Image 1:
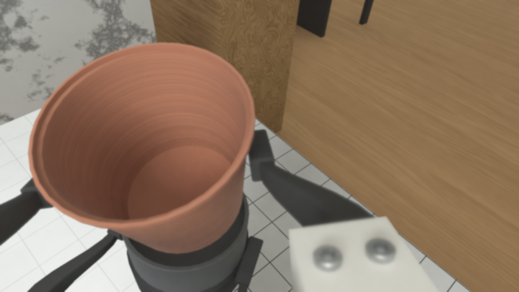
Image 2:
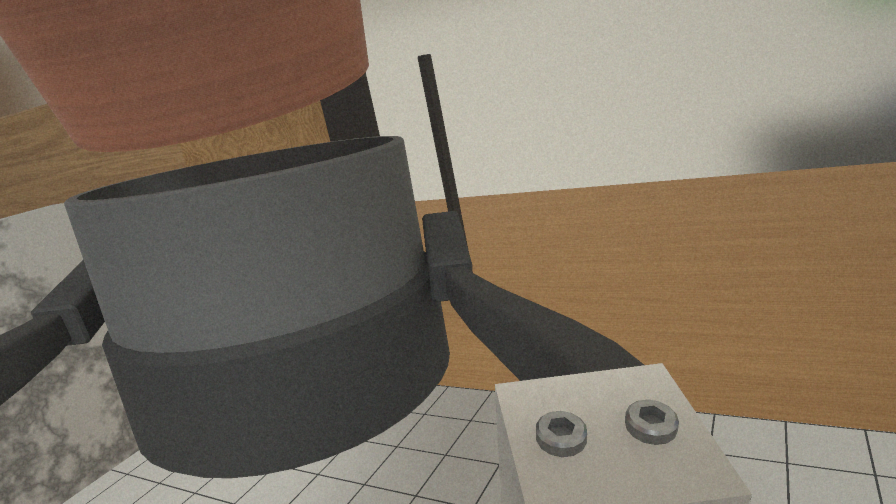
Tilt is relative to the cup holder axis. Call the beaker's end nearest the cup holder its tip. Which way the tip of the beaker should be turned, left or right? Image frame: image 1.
It should be turned to the left.
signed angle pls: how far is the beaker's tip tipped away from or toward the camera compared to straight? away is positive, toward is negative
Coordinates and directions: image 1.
+12°
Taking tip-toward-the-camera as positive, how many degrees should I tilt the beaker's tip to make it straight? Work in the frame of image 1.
12 degrees
